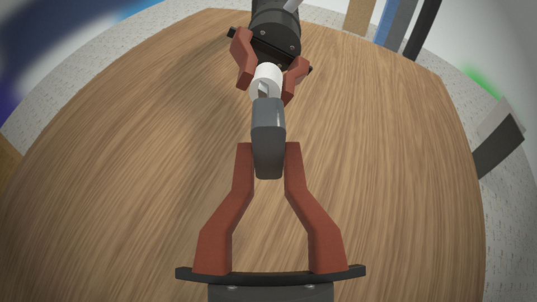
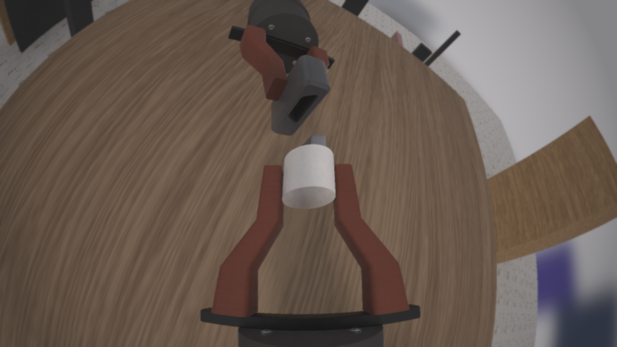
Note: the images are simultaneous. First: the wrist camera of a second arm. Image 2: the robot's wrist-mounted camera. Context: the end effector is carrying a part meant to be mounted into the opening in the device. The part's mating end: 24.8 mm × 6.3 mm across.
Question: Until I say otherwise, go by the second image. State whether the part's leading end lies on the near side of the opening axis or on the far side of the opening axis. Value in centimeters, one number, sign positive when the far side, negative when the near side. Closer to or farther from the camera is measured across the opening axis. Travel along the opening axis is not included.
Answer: 0.42
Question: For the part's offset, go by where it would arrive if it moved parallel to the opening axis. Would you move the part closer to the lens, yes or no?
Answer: Yes
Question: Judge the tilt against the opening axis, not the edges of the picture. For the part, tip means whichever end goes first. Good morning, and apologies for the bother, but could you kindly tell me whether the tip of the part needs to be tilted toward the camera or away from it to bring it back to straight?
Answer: Toward
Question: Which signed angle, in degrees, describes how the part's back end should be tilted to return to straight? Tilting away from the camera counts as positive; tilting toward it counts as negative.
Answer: +5°
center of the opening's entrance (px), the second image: [300, 108]
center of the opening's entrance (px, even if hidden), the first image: [269, 122]
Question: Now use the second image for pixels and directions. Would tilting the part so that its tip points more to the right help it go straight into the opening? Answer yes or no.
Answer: no
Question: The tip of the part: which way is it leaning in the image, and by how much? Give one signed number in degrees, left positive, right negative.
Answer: -5°
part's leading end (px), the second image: [308, 145]
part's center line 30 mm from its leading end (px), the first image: [268, 78]
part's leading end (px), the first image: [263, 102]
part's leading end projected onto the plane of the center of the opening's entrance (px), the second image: [304, 112]
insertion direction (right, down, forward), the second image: [-0.09, -0.91, 0.40]
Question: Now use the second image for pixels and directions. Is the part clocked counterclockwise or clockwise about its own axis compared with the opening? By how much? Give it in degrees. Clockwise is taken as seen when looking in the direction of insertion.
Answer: clockwise, 1°
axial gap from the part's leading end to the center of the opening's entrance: 2.23 cm
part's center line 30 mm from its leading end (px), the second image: [308, 197]
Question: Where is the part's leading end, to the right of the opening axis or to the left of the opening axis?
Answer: right
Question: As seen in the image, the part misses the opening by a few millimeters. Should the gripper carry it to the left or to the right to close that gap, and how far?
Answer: To the left, 2.1 mm
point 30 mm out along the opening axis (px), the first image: [268, 92]
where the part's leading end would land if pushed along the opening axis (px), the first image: [262, 125]
